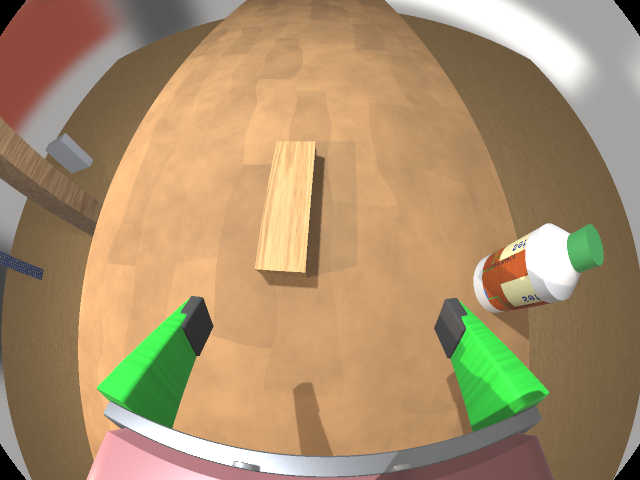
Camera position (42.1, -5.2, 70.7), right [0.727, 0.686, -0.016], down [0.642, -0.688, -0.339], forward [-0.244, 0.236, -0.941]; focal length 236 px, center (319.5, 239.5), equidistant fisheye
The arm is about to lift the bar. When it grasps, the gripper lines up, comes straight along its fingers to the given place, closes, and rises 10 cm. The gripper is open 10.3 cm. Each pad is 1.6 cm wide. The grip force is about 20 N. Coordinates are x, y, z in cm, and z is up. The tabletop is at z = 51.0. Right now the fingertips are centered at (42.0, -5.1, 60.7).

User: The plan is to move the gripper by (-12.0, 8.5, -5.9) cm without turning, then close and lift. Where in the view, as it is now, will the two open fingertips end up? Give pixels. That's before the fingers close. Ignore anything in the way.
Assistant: (236, 150) and (348, 146)

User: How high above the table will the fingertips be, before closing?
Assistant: 3.9 cm

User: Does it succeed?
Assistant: No

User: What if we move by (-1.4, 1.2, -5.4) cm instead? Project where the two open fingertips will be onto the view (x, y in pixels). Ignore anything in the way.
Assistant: (244, 289) and (397, 290)

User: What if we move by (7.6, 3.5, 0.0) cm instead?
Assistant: (389, 377) and (547, 339)

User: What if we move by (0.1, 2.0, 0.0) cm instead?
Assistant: (240, 284) and (462, 282)

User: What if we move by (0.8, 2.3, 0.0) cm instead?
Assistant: (254, 289) and (473, 285)

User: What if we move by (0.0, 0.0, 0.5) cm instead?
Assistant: (204, 311) and (444, 313)

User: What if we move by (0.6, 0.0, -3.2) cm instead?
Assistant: (240, 323) and (421, 323)

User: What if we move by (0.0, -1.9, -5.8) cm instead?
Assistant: (229, 335) and (381, 340)
